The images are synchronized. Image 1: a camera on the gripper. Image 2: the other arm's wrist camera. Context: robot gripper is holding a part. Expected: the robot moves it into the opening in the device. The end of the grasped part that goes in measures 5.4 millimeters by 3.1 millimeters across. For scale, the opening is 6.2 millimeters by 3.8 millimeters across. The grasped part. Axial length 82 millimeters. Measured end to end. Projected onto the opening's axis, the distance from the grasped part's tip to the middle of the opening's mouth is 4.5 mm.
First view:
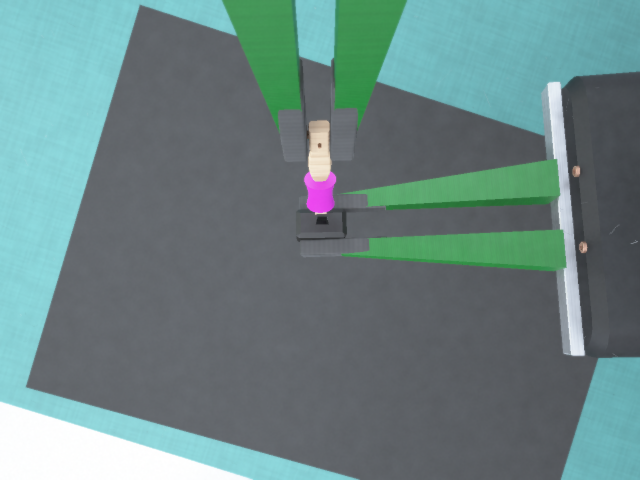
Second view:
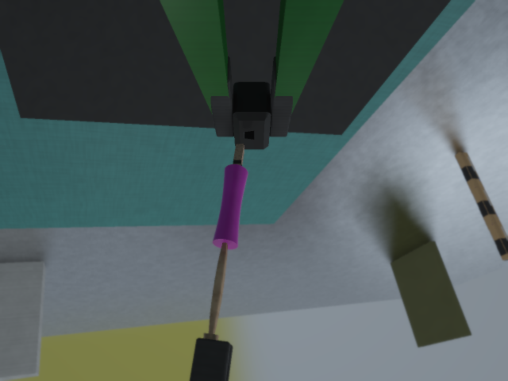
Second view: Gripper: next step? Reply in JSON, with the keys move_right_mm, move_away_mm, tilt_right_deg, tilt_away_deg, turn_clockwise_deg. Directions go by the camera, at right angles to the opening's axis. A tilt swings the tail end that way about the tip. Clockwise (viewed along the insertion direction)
{"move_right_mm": 3.4, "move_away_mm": -0.9, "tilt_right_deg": 7, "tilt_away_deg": -2, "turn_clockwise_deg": 0}
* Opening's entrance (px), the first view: (322, 220)
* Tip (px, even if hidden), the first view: (320, 211)
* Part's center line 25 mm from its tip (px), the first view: (320, 192)
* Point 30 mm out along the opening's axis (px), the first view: (325, 206)
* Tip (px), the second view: (240, 146)
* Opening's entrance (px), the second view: (249, 135)
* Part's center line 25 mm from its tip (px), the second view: (231, 206)
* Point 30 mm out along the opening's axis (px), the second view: (248, 206)
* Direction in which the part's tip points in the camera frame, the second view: [0.12, -0.91, 0.39]
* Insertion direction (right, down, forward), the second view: [0.00, -0.90, 0.43]
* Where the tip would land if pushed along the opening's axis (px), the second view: (240, 136)
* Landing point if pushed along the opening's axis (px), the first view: (320, 213)
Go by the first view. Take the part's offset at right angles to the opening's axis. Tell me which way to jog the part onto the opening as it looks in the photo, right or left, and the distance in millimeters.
Right, 0.9 millimeters
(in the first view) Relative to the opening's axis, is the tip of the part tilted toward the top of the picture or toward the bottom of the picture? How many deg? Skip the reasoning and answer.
7 degrees down
